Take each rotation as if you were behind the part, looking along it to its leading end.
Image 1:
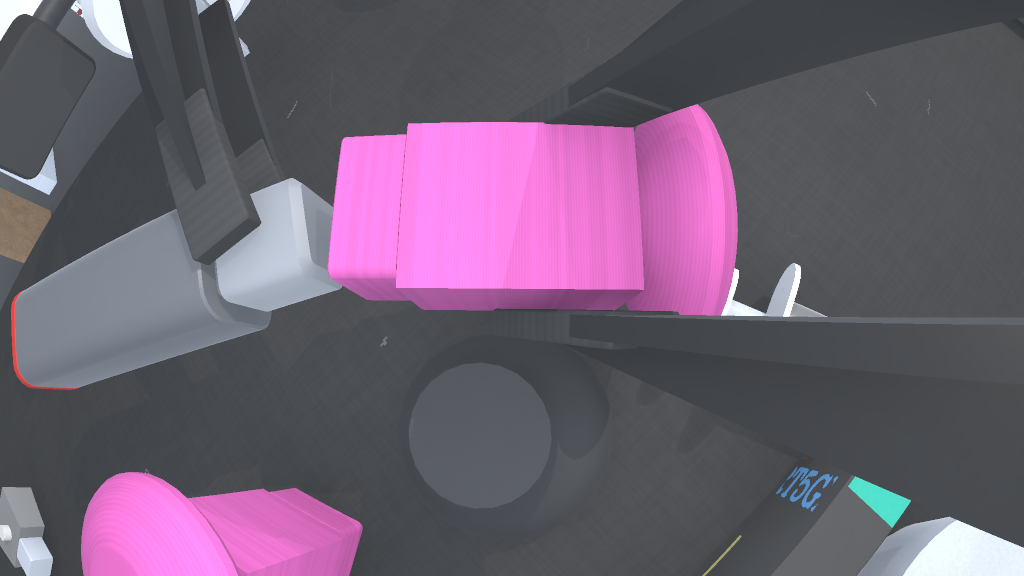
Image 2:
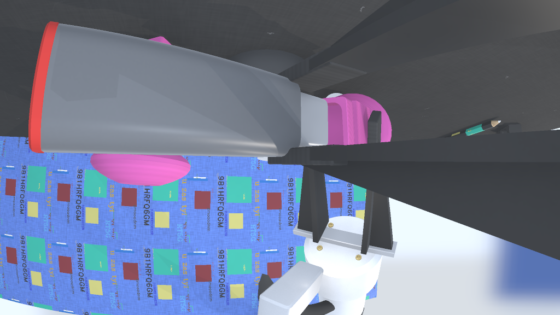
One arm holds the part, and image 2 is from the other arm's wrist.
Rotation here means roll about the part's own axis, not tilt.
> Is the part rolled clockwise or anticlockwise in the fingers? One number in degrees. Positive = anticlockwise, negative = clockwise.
-9
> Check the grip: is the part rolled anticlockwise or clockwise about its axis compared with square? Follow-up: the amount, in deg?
clockwise, 9°
